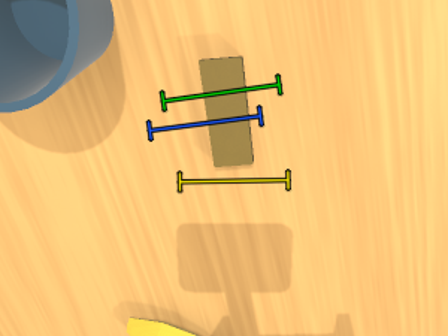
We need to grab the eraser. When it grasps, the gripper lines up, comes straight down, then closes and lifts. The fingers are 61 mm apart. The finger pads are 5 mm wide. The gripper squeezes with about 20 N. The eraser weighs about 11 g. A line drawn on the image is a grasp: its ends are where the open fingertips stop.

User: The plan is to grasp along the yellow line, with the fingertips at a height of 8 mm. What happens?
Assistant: The fingers miss it, and close on air.
